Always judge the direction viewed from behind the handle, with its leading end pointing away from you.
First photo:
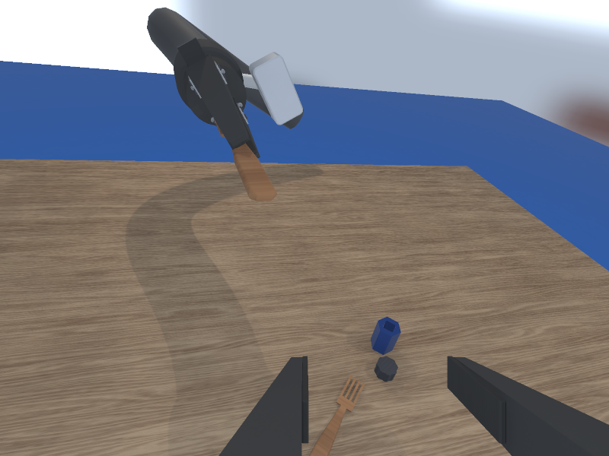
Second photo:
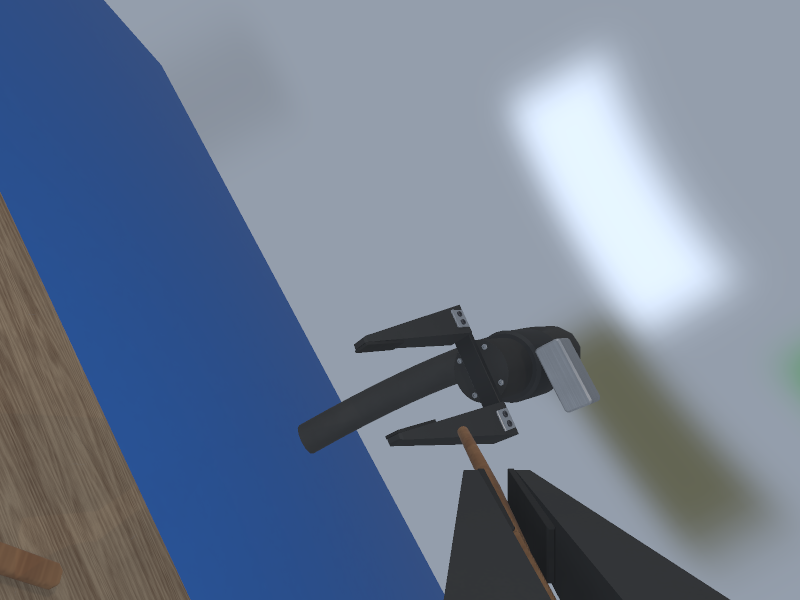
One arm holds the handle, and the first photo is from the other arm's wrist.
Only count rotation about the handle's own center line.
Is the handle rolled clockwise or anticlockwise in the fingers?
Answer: Anticlockwise

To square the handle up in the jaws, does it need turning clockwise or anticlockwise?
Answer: Clockwise

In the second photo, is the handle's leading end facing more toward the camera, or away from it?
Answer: Away
